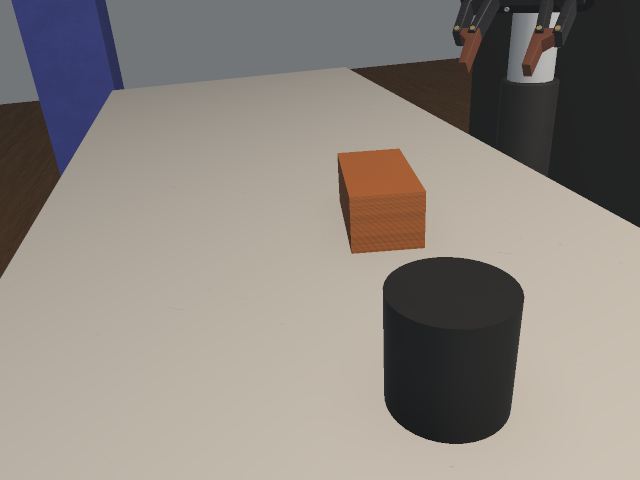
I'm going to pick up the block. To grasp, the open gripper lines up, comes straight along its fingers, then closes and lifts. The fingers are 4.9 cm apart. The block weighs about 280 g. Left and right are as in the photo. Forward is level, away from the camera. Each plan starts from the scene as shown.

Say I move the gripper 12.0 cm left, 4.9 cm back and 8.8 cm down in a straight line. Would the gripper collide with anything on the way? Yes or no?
Yes

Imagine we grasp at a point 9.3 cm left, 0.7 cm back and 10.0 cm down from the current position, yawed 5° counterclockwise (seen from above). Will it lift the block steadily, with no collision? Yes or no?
No
